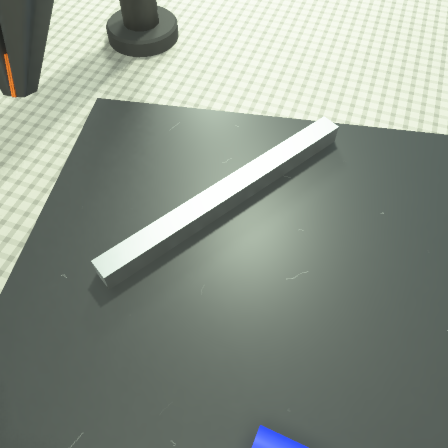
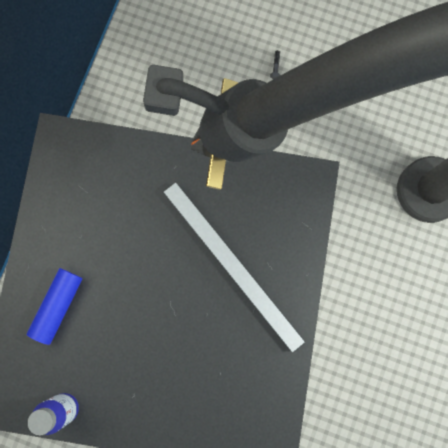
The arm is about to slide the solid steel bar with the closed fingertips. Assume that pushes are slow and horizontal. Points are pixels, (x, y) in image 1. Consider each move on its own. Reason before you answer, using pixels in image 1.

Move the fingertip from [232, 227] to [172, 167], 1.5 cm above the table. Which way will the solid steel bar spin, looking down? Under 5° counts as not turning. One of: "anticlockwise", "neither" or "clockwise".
Center of mass: [228, 193]
Looking along the push, its line passes 2.4 cm left of the center of mass.
Pushing on the left turns it clockwise.
Answer: clockwise

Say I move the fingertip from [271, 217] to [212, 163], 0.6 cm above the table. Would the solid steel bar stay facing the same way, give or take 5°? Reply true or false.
Center of mass: [228, 193]
Looking along the push, its line passes 1.3 cm right of the center of mass.
Pushing on the right turns it counterclockwise.
Answer: false

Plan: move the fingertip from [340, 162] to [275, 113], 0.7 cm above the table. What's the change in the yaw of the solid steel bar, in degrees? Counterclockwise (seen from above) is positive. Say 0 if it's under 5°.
Center of mass: [228, 193]
Looking along the push, its line passes 11.1 cm right of the center of mass.
Pushing on the right turns it counterclockwise.
Answer: 27
